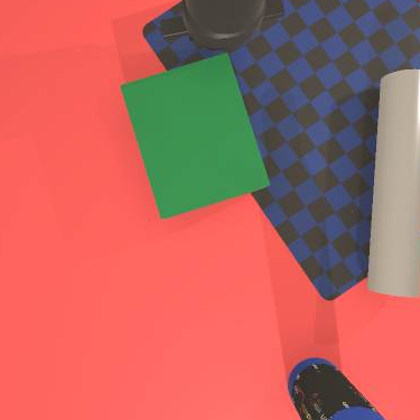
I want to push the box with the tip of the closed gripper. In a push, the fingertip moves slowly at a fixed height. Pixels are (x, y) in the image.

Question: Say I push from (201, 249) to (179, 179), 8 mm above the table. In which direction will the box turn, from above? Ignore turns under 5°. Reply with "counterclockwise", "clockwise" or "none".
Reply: clockwise

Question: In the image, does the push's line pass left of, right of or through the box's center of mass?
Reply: Left of it

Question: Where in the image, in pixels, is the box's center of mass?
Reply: (194, 140)
